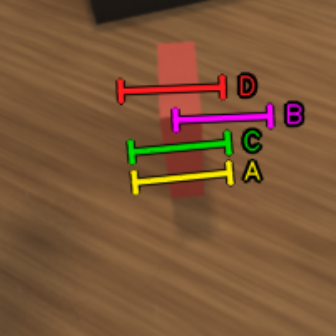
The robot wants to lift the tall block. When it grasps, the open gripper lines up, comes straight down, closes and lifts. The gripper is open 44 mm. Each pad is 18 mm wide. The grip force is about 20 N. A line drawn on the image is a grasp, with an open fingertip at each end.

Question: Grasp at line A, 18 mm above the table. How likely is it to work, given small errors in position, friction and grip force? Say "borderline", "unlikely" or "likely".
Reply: likely
